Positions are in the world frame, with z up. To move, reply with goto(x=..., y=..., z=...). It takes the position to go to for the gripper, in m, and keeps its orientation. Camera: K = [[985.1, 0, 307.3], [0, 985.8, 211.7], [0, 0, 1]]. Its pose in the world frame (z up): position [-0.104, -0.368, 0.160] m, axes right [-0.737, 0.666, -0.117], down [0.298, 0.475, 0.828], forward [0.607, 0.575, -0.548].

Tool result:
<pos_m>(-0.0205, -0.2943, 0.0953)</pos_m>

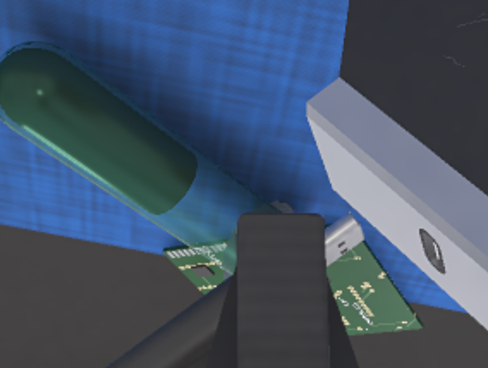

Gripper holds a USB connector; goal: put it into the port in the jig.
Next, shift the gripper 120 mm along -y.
goto(x=-0.0205, y=-0.4143, z=0.0953)
